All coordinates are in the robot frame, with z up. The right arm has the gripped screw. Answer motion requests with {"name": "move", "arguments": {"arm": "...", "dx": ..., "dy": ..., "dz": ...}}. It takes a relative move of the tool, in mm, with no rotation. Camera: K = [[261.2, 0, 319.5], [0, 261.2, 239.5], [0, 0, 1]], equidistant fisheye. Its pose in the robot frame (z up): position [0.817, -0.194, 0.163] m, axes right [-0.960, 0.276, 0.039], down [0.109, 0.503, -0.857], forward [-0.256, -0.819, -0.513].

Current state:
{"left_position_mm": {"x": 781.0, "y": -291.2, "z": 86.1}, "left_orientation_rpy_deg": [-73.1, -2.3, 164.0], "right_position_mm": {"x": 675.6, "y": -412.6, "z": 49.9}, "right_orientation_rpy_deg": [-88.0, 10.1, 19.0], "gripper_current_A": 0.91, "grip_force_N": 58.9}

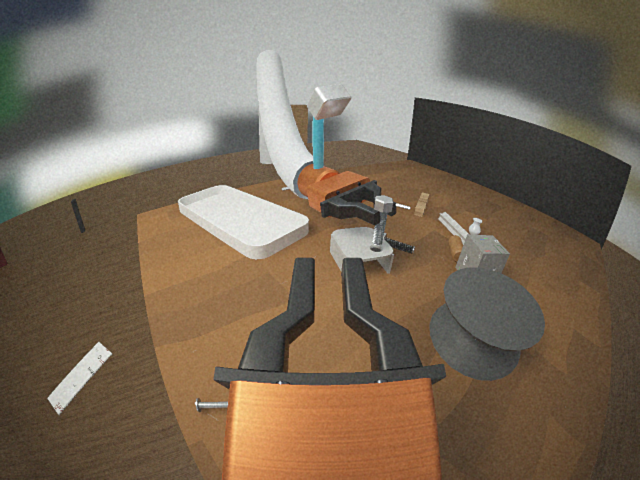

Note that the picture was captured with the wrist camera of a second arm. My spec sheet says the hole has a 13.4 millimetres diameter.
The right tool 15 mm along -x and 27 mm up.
{"name": "move", "arguments": {"arm": "right", "dx": -15.0, "dy": 0.0, "dz": 27.0}}
